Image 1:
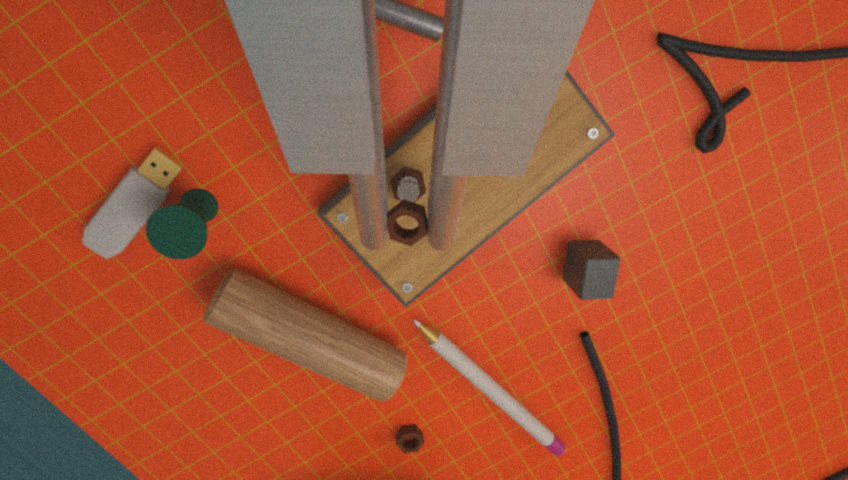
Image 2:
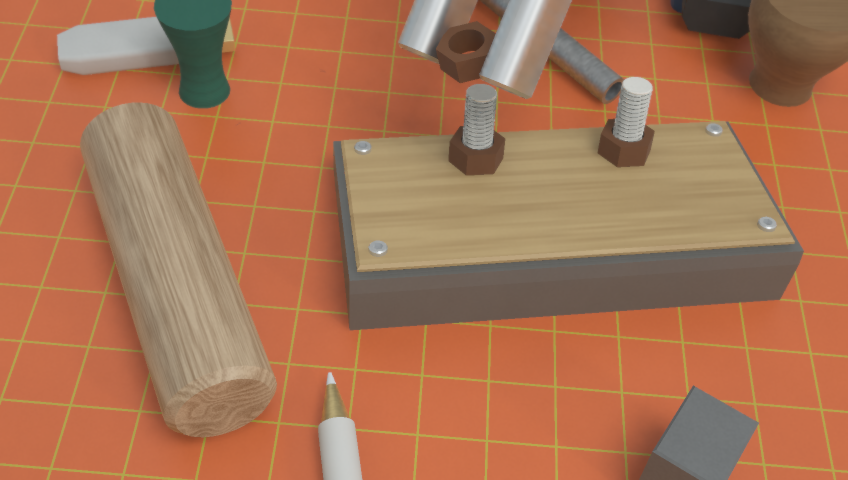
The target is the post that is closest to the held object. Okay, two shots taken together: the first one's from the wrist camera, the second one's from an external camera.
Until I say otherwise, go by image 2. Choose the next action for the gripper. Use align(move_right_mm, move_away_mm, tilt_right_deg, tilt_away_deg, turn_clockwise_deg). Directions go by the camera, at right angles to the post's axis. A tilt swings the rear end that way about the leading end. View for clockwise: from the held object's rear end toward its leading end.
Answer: align(3.3, 6.0, 12, 10, 0)

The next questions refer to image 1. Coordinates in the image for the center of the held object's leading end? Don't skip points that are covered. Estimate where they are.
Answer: (408, 218)

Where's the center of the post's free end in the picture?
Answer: (408, 192)

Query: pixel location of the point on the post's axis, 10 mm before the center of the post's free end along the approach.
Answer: (408, 197)

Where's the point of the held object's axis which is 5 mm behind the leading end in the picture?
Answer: (406, 224)

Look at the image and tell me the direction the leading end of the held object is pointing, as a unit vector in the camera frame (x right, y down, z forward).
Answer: [0.07, -0.48, 0.87]

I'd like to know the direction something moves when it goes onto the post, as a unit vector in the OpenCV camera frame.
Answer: [-0.03, -0.25, 0.97]

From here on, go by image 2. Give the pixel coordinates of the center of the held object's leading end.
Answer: (470, 63)

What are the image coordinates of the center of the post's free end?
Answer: (481, 91)

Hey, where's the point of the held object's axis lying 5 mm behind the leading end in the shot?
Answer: (467, 47)

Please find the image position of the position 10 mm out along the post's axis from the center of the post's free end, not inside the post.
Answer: (484, 57)

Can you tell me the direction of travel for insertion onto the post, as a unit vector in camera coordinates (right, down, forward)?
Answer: [-0.04, 0.75, 0.66]

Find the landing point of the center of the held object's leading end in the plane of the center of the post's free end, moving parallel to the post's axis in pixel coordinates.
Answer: (467, 104)

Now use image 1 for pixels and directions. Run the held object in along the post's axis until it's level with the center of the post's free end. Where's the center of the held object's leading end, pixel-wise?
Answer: (408, 211)
